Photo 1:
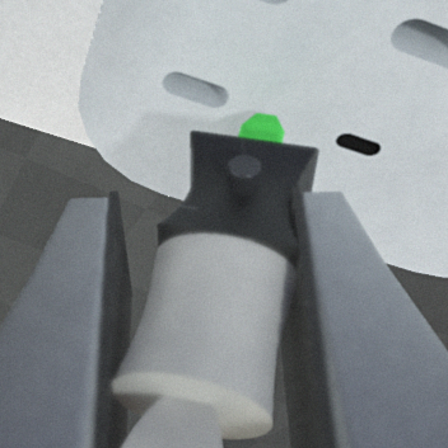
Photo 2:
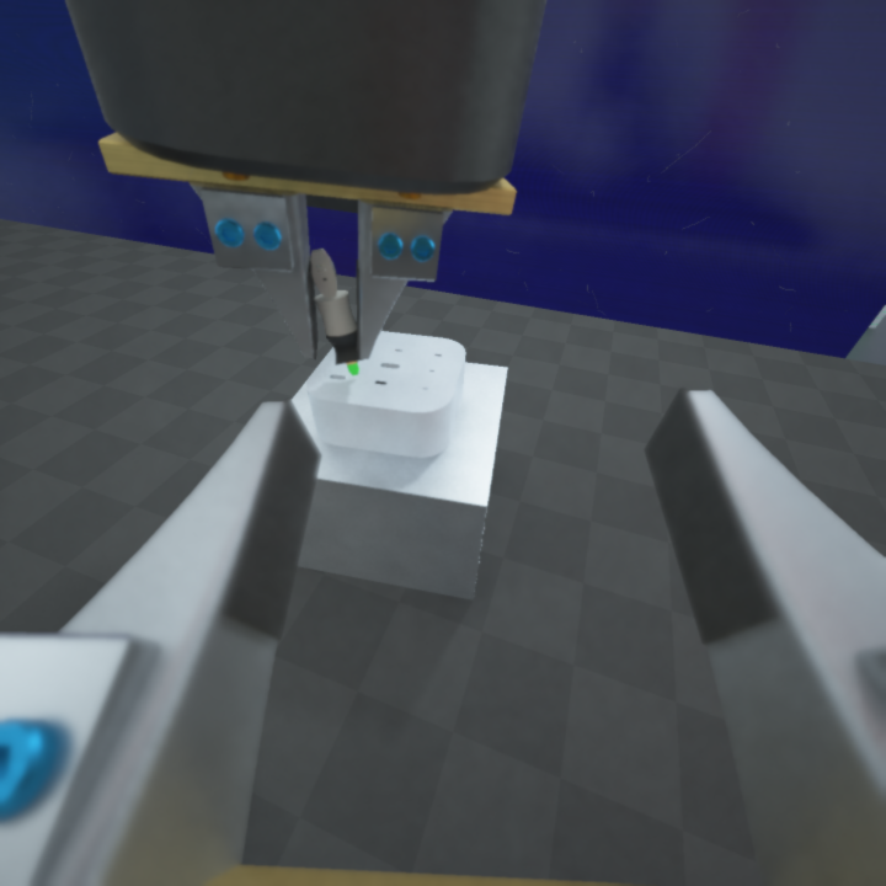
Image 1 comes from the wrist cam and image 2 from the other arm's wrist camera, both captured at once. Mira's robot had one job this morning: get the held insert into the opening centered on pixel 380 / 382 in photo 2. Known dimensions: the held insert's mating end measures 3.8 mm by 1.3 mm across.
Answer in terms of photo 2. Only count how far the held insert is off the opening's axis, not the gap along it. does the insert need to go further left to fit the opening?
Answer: no
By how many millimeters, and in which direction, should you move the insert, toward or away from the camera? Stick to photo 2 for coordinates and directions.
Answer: 4 mm toward the camera
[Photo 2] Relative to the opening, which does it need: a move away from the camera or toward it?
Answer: toward
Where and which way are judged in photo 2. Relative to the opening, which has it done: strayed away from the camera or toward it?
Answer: away
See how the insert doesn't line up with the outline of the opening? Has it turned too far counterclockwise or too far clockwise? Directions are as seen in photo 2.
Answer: counterclockwise
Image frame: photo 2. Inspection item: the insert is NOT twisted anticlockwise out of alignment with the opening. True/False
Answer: False
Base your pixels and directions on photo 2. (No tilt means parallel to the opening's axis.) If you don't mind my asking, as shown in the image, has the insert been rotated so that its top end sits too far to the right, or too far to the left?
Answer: Its top end sits 8° too far to the left.
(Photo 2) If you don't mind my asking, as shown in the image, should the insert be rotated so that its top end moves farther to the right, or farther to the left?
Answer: Its top end should move 8° farther to the right.
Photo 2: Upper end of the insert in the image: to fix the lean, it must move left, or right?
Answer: right
